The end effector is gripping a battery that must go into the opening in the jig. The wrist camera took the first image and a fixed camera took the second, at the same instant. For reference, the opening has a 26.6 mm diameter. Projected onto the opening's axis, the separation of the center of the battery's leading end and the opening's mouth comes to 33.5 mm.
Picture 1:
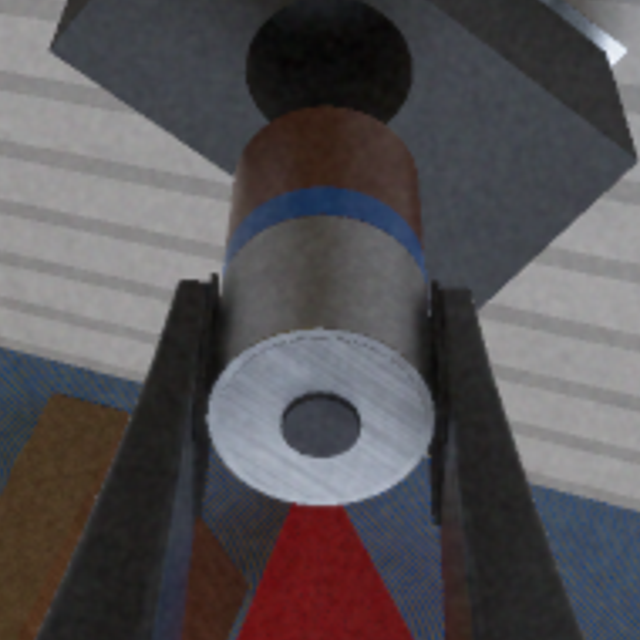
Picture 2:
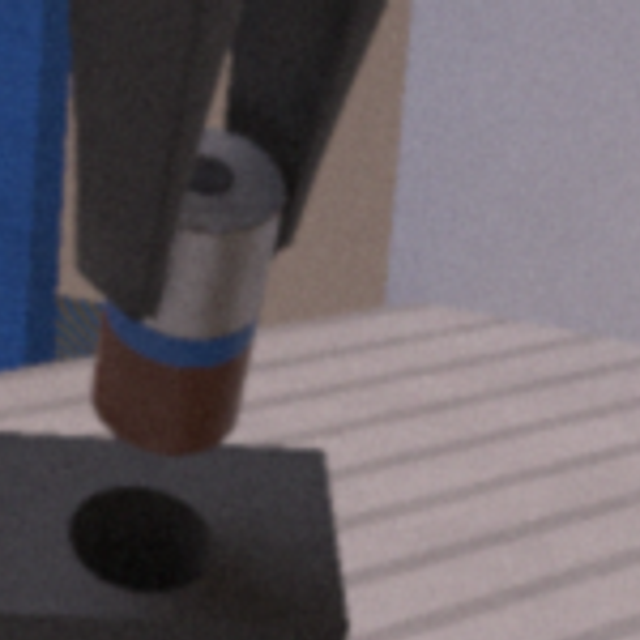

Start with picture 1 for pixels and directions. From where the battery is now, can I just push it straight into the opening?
Yes. It's lined up and straight, so slide it straight in.
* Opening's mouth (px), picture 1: (329, 71)
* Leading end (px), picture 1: (326, 186)
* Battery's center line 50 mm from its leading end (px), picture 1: (320, 421)
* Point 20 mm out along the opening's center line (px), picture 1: (326, 135)
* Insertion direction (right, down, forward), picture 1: [0.02, -0.49, 0.87]
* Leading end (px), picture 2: (164, 403)
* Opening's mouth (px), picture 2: (141, 539)
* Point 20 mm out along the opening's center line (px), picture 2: (156, 459)
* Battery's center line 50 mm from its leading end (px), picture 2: (205, 178)
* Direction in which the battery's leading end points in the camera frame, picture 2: [-0.19, 0.55, 0.82]
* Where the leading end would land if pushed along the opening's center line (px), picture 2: (140, 538)
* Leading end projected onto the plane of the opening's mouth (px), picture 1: (329, 72)
